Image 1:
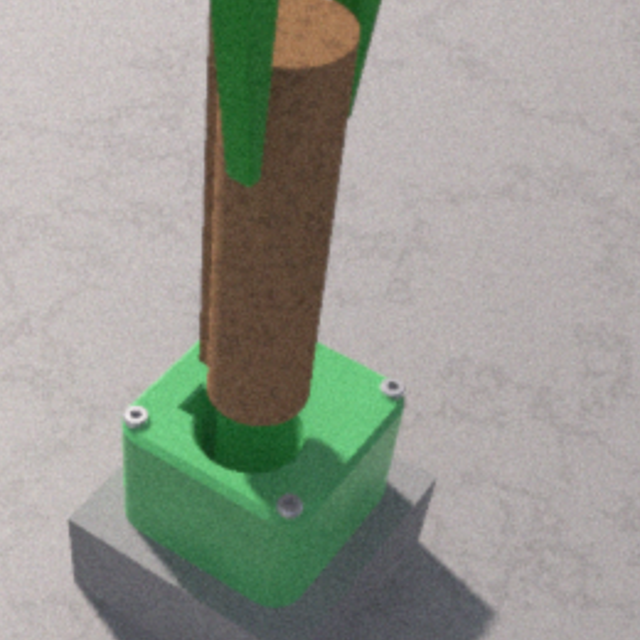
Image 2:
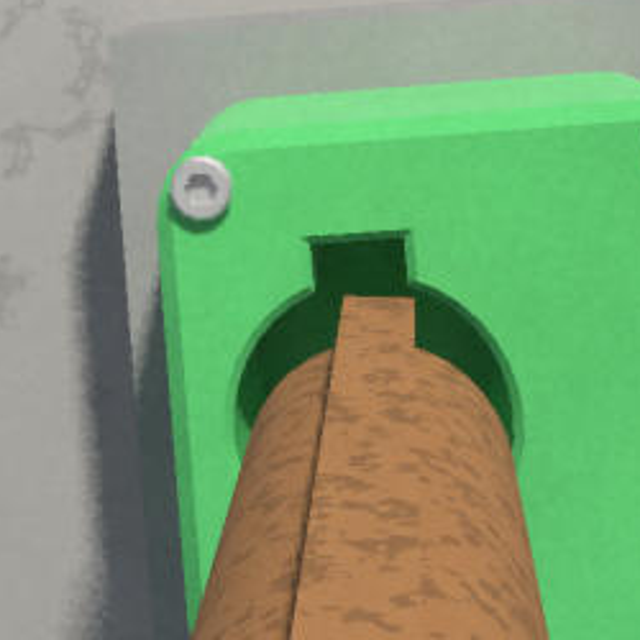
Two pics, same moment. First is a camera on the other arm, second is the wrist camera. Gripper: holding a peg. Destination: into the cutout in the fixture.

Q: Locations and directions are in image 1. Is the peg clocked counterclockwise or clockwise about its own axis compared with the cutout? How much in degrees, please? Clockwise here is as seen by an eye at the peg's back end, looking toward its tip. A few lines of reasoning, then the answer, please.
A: Across its tip, its midline runs from [213, 357] to [305, 417]
Matched to the cutout, that would run from [210, 360] to [308, 414]
So it's rolled about 5° clockwise
So: 5° clockwise
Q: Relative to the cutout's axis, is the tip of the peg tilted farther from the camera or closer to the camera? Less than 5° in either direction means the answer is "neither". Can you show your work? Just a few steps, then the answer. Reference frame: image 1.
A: Tip at [258, 387]
50 mm back along its center line: [272, 232]
If it were straight, that would be at [273, 231]
The difference has a component of 1.3 px closer to the camera
At about 2.94 px/mm, that's 1.3 / 2.94 = 0.4 mm
Its back end leans asin(0.4 / 50) = 0° that way
So: neither
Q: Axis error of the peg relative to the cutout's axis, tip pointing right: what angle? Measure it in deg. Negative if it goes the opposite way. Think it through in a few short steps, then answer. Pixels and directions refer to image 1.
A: Tip at [258, 387]
50 mm back along its center line: [272, 232]
If it were straight, that would be at [273, 231]
The difference has a component of 1.3 px left
At about 4.53 px/mm, that's 1.3 / 4.53 = 0.3 mm
Its back end leans asin(0.3 / 50) = 0° that way
So: 0
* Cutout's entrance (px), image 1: [249, 428]
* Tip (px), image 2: [378, 479]
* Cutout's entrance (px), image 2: [373, 426]
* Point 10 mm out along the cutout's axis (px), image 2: [372, 451]
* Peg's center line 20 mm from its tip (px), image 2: [376, 543]
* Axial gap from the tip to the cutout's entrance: 16.2 mm
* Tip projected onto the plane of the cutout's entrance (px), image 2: [379, 437]
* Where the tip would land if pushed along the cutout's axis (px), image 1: [254, 429]
